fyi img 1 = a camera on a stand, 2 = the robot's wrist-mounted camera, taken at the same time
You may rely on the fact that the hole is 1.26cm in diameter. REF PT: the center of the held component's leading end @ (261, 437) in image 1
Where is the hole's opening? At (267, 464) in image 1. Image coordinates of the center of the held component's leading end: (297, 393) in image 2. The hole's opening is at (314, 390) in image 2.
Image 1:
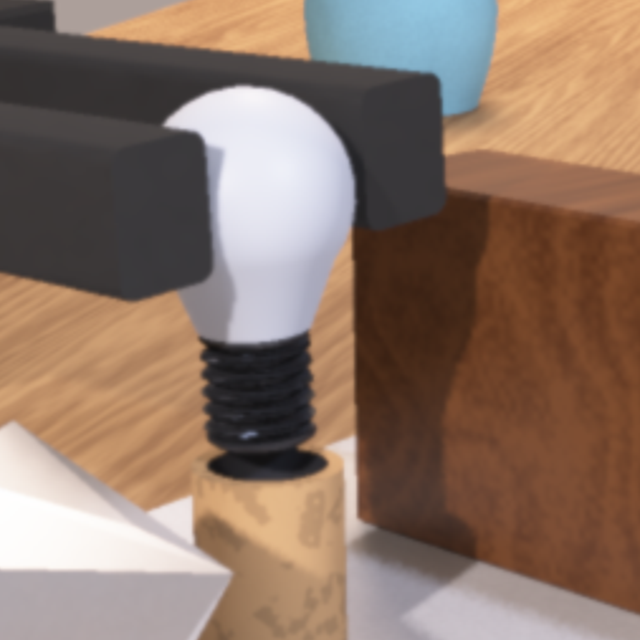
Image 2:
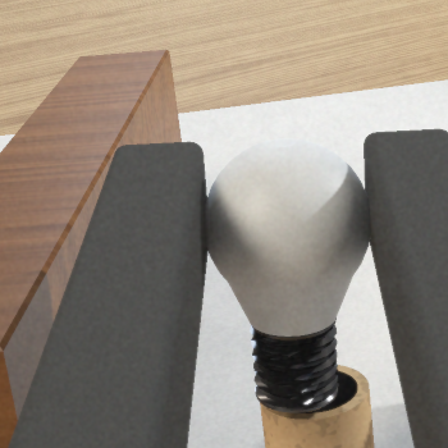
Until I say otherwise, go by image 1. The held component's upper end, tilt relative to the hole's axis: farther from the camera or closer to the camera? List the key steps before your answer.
Leading end at (261, 437)
30 mm back along its center line: (242, 155)
If it were straight, that would be at (253, 153)
The difference has a component of 1.6 px closer to the camera
At about 1.7 px/mm, that's 1.6 / 1.7 = 0.9 mm
Its upper end leans asin(0.9 / 30) = 2° that way, so its leading end points farther from the camera
Answer: Closer

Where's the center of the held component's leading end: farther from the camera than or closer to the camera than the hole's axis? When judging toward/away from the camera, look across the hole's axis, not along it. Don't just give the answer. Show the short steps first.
Image 1: leading end at (261, 437), hole at (267, 464)
Image 2: leading end at (297, 393), hole at (314, 390)
Let g be the gap along the axis, d the offset away from image 1's camera, and s the offset to the right in image 1
s ≈ -0.6 mm
In image 1 it looks 2.8 mm out along the axis: 0.96 g + 0.29 d = 2.8
In image 2 it looks -2.4 mm across the axis (right is positive): -0.69 d - 0.72 s = -2.4
Solving: g = 1.7 mm, d = 4.1 mm
Answer: Farther

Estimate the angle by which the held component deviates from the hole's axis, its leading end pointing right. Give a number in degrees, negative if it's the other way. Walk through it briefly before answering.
Leading end at (261, 437)
30 mm back along its center line: (242, 155)
If it were straight, that would be at (253, 153)
The difference has a component of 10.8 px left
At about 9.85 px/mm, that's 10.8 / 9.85 = 1.1 mm
Its upper end leans asin(1.1 / 30) = 2° that way, so its leading end points right
Answer: 2
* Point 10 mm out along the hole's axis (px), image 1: (265, 370)
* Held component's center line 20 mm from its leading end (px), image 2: (290, 262)
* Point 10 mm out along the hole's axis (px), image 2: (307, 327)
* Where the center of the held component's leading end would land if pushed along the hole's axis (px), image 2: (298, 403)
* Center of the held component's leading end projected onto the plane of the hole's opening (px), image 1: (261, 452)
